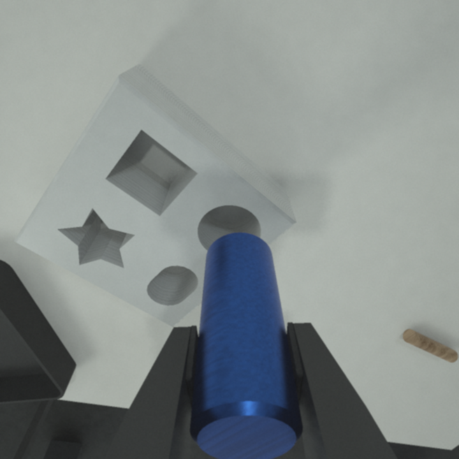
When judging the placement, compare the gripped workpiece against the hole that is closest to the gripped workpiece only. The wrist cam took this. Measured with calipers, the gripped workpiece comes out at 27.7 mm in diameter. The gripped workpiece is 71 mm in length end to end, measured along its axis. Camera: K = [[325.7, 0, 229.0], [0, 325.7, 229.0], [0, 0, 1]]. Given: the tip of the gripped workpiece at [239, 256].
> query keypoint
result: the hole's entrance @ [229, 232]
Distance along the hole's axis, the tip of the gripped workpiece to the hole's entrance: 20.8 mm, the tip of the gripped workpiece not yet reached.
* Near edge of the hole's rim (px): [228, 205]
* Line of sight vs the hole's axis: 34.2°
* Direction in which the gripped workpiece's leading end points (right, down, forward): [0.00, -0.55, 0.83]
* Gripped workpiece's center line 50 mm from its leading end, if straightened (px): [243, 363]
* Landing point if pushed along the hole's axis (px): [237, 229]

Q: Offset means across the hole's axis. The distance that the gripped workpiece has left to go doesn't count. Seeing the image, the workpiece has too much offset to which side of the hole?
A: The right

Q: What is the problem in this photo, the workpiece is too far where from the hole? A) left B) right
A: B
